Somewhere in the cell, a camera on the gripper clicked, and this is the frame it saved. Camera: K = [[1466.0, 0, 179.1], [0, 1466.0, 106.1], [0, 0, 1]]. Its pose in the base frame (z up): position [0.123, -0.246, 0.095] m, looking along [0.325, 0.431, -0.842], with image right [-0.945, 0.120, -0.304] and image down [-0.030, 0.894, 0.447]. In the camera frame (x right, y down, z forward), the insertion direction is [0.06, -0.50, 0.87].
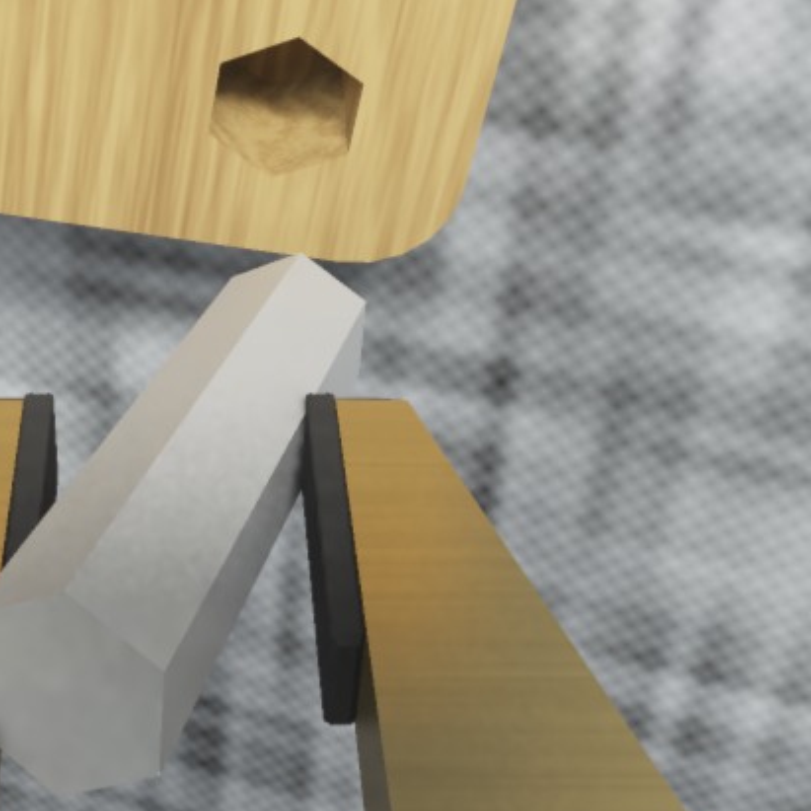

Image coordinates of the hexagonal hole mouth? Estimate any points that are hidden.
(284, 109)
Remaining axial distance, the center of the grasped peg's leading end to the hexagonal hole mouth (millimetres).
6.1 mm
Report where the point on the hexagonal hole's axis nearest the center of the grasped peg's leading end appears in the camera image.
(285, 149)
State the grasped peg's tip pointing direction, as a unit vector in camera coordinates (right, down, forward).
[0.33, -0.27, 0.91]
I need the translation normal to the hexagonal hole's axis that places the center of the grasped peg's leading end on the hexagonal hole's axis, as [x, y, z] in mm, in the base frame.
[-0.9, -16.7, 0.9]
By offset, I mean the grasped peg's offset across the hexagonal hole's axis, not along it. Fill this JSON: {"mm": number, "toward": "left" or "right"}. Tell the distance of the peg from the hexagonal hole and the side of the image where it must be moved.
{"mm": 0.6, "toward": "left"}
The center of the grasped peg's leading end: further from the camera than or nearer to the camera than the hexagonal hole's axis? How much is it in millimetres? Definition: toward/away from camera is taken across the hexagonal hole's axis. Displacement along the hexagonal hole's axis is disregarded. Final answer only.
Further, 16.7 mm
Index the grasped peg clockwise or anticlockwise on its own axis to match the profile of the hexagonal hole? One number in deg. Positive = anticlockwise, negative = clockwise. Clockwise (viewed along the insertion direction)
-7.5
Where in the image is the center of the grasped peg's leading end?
(295, 325)
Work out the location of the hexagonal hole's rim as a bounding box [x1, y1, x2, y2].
[209, 39, 361, 175]
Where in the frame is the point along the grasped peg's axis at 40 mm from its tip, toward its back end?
(114, 612)
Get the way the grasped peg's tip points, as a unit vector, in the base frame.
[-0.01, 0.19, -0.98]
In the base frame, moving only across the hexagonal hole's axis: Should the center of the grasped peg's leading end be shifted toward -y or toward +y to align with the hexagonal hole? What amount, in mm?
-y, 16.7 mm
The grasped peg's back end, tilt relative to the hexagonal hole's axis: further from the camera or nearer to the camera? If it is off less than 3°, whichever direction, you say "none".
Nearer
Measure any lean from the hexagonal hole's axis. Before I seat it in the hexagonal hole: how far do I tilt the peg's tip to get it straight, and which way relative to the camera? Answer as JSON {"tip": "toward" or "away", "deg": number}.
{"tip": "toward", "deg": 13.8}
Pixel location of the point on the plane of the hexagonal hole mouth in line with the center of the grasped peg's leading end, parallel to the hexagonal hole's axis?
(294, 280)
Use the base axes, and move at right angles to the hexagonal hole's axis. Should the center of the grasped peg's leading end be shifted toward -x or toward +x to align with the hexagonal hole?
-x
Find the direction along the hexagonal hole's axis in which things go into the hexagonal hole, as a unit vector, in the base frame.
[0.24, -0.07, -0.97]
